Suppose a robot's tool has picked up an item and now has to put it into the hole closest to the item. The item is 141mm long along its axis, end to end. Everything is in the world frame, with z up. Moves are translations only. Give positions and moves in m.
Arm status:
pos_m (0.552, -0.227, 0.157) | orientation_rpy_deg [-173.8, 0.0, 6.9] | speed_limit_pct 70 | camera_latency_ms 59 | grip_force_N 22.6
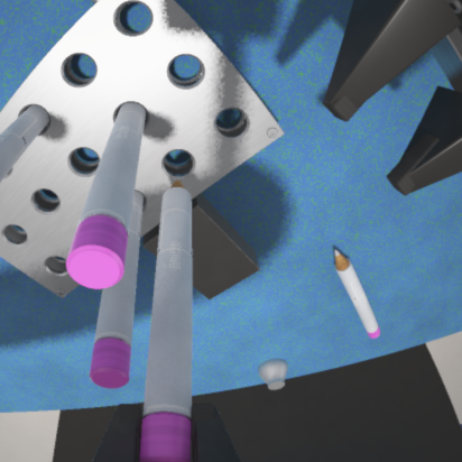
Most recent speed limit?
70%
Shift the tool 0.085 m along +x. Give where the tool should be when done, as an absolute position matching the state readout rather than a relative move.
(0.637, -0.227, 0.157)
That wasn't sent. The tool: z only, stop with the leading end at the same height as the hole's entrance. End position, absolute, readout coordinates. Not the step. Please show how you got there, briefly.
Now at (0.552, -0.227, 0.157)
Move by (0.000, 0.000, -0.008)
x: 0.552 + 0.000 = 0.552
y: -0.227 + 0.000 = -0.227
z: 0.157 - 0.008 = 0.149
So: (0.552, -0.227, 0.149)
